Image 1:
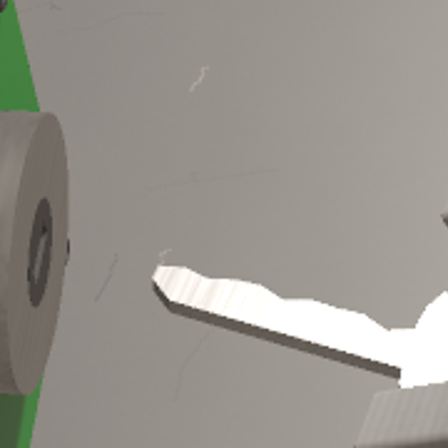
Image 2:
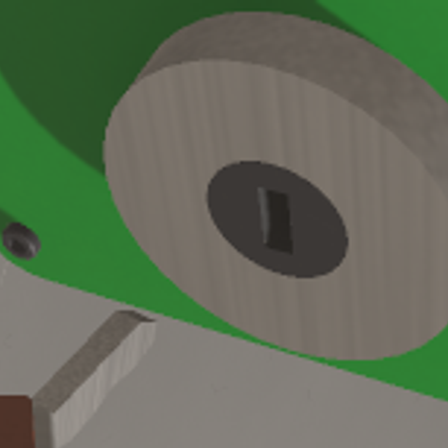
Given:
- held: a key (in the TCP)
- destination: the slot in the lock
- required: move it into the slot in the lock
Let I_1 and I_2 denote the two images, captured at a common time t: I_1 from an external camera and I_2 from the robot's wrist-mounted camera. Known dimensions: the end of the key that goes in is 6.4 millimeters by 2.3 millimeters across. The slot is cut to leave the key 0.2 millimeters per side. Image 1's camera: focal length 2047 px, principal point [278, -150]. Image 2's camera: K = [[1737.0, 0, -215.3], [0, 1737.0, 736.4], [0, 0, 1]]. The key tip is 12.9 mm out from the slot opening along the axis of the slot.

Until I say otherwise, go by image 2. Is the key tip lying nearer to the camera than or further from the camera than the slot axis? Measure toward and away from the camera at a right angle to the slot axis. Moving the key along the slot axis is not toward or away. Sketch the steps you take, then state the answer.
Image 2: tip at [143, 325], slot at [276, 220]
Image 1: tip at [155, 278], slot at [40, 252]
Let g be the gap along the axis, d the offset away from image 2's camera, and s the offset to the right in image 2
s ≈ -3.9 mm
In image 2 it looks 11.9 mm out along the axis: 0.81 g + 0.59 d + 0.01 s = 11.9
In image 1 it looks 13.5 mm out along the axis: 0.98 g + 0.17 d - 0.11 s = 13.5
Solving: g = 12.9 mm, d = 2.5 mm
So: further
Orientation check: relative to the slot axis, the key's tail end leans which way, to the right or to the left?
left
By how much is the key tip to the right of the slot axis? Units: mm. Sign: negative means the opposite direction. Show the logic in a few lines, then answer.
Tip at [143, 325], slot at [276, 220]
Gap along the axis ≈ 12.9 mm
Pushed straight in, it lands at [224, 209]
Its miss has a component of 48.6 px to the left
Scale that way ≈ 12.34 px/mm
Offset = 48.6 / 12.34 = 3.9 mm
So: -3.9
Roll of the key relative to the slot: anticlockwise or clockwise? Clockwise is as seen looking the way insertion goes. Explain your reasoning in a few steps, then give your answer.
Across its tip, its midline runs from [131, 319] to [156, 331]
Matched to the slot, that would run from [131, 321] to [156, 329]
So it's rolled about 10° clockwise
So: clockwise
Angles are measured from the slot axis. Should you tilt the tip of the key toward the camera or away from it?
toward
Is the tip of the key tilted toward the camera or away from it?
away
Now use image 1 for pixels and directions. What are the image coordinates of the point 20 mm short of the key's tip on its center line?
[320, 325]
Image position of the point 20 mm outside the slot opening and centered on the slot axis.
[213, 263]
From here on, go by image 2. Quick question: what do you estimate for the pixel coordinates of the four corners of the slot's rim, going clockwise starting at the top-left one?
[257, 186], [287, 194], [293, 254], [264, 246]
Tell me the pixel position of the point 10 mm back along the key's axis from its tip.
[75, 397]
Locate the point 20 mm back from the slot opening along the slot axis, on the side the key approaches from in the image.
[148, 406]
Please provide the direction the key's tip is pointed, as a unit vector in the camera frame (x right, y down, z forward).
[0.62, -0.66, 0.43]
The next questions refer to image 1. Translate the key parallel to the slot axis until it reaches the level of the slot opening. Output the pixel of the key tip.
[45, 270]
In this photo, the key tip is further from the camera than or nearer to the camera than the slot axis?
further
